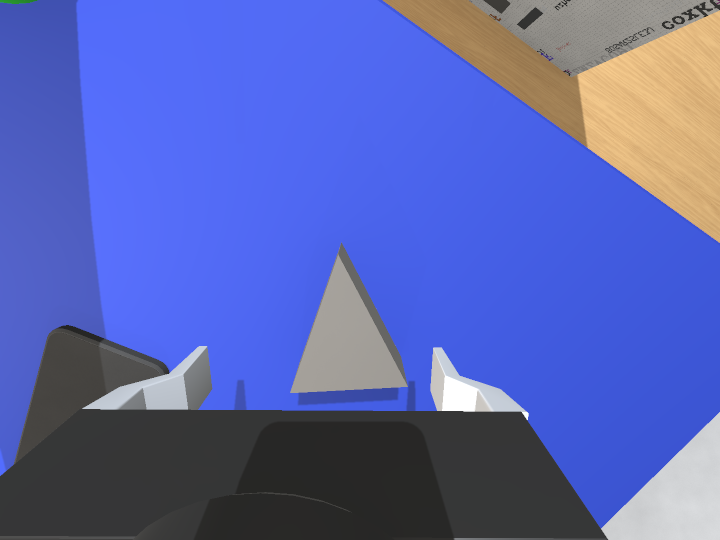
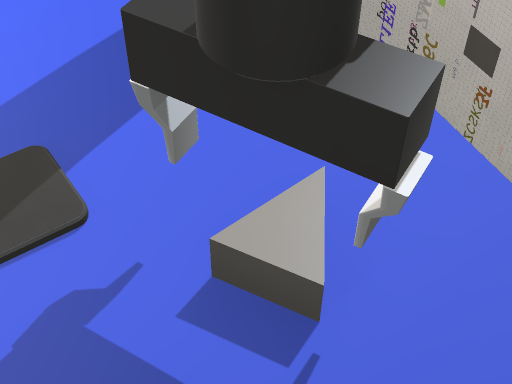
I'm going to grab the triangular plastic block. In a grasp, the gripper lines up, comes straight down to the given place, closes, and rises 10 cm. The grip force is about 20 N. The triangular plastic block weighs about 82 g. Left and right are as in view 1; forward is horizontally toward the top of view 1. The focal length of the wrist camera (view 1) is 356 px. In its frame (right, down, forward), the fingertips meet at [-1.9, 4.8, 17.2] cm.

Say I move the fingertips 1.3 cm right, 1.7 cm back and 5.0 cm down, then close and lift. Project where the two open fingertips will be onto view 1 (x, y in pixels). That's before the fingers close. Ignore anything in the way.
[265, 351] and [435, 352]

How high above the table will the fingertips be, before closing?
0.8 cm

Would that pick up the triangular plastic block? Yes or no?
Yes

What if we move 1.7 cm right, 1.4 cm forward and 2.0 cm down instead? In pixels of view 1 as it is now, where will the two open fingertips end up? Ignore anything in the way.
[254, 323] and [457, 324]

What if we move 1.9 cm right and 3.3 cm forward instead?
[242, 303] and [476, 305]

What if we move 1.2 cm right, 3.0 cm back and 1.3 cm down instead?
[249, 404] and [446, 405]

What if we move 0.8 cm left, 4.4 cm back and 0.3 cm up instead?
[202, 449] and [413, 450]
